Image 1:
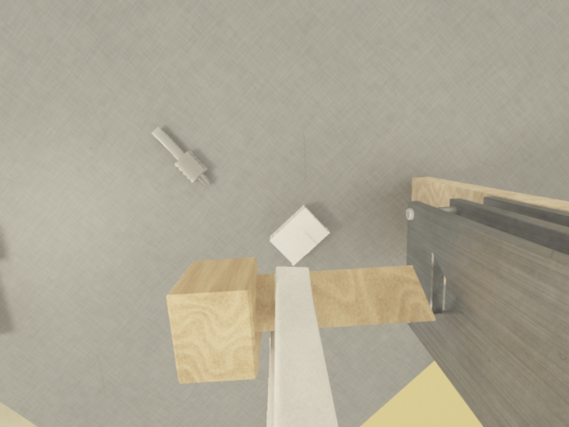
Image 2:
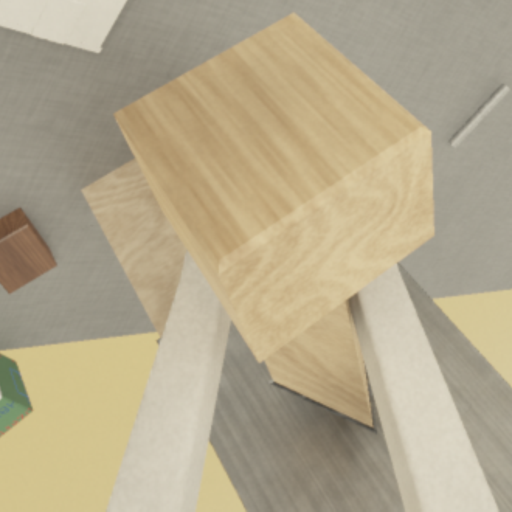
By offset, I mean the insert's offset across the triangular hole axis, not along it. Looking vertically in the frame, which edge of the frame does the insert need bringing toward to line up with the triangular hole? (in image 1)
The top edge
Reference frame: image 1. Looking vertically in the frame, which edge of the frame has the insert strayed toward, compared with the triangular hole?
The bottom edge
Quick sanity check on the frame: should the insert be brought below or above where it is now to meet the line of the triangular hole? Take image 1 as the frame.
Above
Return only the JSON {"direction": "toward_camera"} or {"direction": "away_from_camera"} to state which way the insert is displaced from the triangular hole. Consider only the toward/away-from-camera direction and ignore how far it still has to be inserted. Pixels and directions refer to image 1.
{"direction": "toward_camera"}
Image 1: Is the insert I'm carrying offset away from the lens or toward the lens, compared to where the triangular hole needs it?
It's offset toward the lens.
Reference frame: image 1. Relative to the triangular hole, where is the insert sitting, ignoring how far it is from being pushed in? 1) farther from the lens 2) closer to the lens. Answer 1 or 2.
2
